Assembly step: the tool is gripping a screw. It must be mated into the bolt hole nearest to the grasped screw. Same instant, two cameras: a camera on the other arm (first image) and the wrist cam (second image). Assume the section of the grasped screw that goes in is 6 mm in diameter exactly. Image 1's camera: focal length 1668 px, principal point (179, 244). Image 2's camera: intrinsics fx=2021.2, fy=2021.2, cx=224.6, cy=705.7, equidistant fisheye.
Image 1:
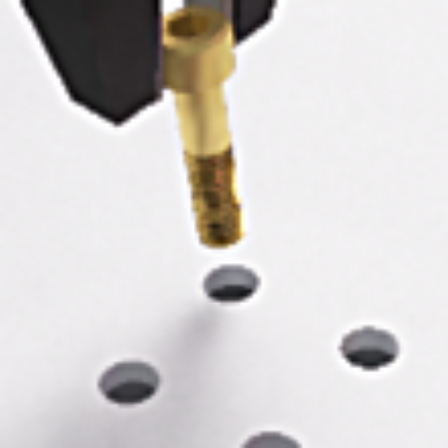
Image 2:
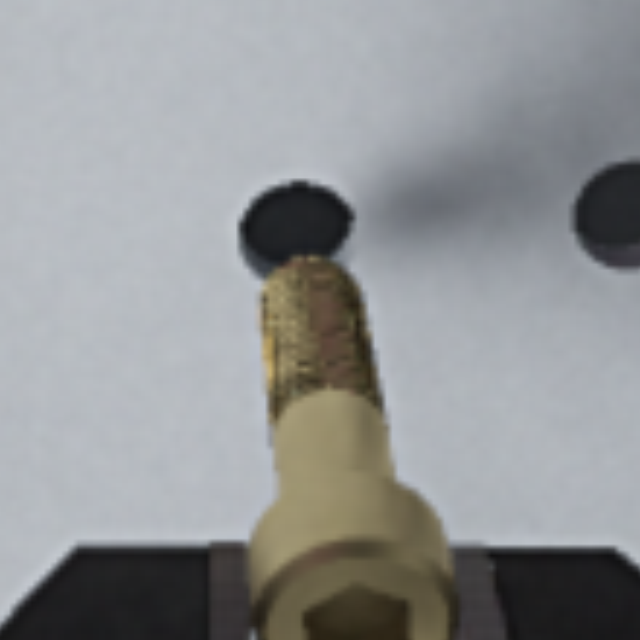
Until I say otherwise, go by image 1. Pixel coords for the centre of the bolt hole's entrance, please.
(231, 283)
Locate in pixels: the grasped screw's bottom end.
(222, 235)
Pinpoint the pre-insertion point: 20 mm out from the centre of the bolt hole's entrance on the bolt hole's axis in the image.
(223, 153)
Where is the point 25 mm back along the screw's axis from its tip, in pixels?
(192, 57)
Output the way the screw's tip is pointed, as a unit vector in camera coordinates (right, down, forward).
[0.15, 0.77, 0.62]
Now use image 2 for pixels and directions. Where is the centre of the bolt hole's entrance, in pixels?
(298, 236)
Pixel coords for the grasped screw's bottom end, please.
(310, 301)
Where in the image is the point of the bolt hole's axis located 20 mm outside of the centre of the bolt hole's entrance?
(318, 393)
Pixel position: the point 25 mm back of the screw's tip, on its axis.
(350, 576)
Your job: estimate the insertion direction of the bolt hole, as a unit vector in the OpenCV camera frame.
[-0.02, -0.59, 0.81]
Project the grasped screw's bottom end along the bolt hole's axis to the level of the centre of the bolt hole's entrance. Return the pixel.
(303, 247)
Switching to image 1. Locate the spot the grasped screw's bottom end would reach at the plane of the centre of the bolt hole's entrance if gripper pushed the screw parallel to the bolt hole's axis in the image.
(225, 282)
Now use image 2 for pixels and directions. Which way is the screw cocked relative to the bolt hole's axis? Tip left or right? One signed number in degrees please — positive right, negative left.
0
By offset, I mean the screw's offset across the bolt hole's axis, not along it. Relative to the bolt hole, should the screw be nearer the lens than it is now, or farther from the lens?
Nearer
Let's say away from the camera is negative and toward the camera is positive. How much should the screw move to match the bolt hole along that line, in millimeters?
+1 mm
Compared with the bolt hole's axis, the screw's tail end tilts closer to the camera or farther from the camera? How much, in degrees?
farther, 5°
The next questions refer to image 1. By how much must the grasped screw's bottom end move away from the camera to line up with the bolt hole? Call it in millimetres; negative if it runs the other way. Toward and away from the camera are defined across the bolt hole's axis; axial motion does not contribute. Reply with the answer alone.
0
